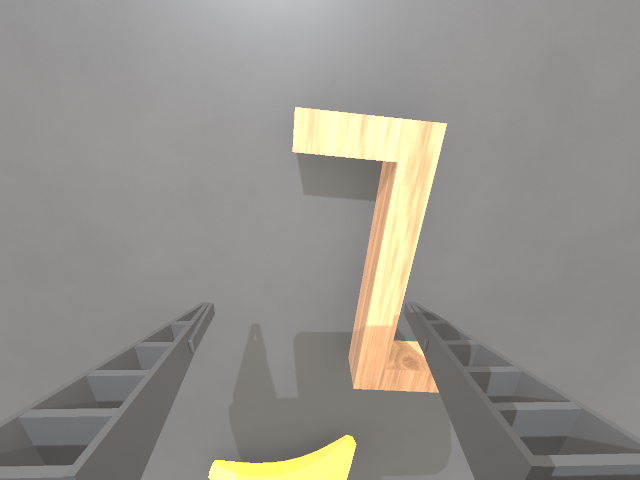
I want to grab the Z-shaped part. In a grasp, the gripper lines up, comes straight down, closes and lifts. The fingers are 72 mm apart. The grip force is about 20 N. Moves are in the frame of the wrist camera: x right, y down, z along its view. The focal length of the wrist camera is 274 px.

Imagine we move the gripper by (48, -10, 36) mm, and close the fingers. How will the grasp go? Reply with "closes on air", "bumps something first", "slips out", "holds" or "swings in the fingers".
holds
